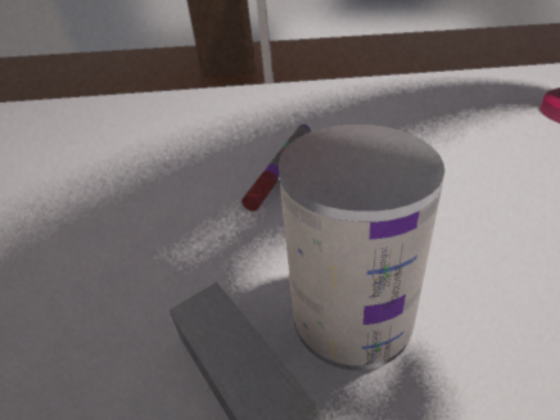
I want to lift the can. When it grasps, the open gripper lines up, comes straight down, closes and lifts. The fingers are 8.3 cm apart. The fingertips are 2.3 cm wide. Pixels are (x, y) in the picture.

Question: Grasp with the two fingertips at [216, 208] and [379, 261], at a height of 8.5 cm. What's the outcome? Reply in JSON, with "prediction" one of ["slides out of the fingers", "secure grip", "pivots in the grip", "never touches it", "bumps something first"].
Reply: {"prediction": "bumps something first"}
